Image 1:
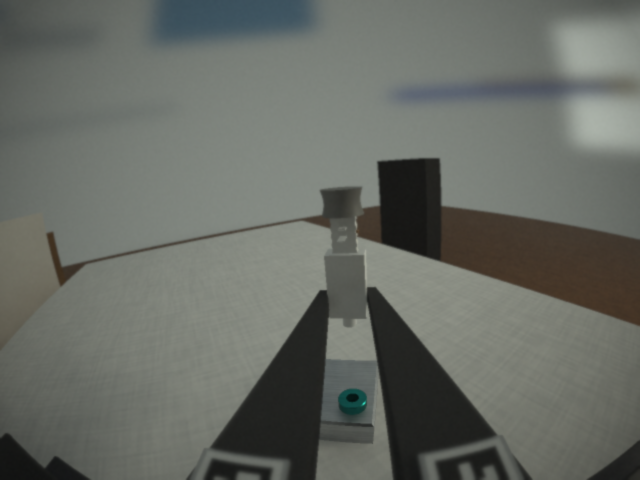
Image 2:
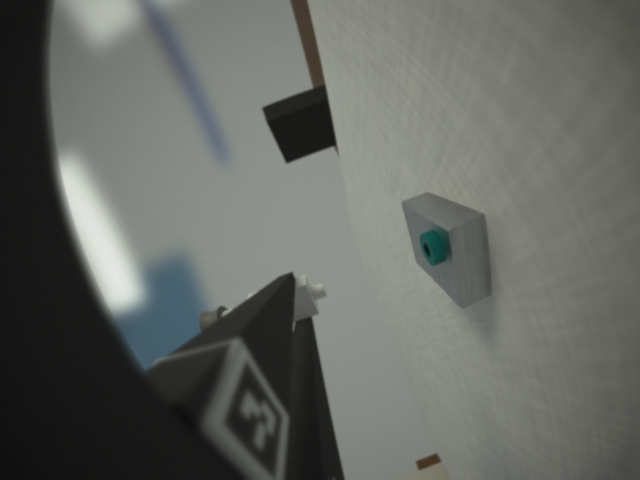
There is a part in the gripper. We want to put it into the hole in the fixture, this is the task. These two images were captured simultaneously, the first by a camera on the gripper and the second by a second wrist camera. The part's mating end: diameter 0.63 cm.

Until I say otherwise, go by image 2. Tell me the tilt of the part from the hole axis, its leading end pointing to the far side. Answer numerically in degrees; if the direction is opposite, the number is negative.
0
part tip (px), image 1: x=349, y=324
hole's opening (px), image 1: x=352, y=397
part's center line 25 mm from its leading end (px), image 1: x=346, y=274
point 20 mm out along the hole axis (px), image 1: x=351, y=372
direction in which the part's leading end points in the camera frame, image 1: [0.09, 0.97, 0.25]
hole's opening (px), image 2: x=426, y=250
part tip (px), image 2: x=324, y=289
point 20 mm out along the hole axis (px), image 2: x=387, y=266
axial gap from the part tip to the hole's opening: 50.4 mm
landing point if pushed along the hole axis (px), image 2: x=426, y=250
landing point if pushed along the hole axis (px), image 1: x=352, y=397
